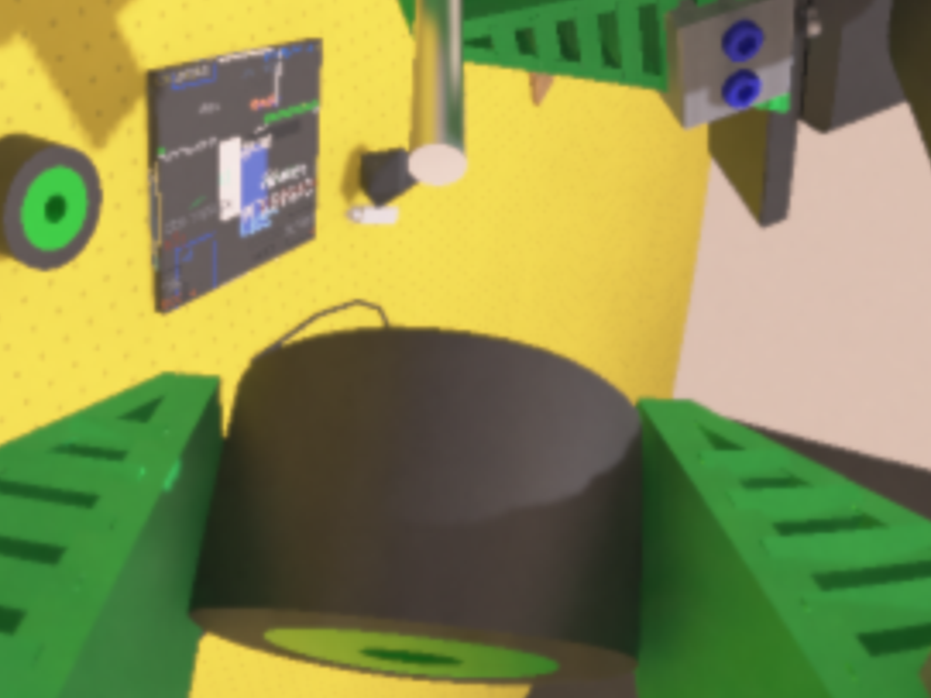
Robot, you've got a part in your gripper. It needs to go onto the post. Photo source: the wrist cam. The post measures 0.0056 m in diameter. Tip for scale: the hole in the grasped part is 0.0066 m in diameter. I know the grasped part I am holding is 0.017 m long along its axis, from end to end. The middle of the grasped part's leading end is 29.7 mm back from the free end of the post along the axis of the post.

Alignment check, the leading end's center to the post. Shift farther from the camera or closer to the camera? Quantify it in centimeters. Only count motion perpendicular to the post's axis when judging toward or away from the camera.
farther, 0.5 cm
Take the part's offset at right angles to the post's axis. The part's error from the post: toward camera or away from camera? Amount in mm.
Toward camera, 5 mm.
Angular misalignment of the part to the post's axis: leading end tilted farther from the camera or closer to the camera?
closer
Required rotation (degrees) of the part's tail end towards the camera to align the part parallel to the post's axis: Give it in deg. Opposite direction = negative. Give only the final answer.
4.9
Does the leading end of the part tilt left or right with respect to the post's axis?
right
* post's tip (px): (437, 165)
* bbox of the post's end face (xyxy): [408, 144, 466, 185]
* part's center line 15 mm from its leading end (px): (413, 632)
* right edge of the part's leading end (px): (636, 432)
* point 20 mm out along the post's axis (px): (434, 343)
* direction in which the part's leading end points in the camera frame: [0.11, -0.77, 0.62]
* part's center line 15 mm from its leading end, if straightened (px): (434, 629)
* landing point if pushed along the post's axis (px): (441, 122)
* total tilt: 6.8 degrees
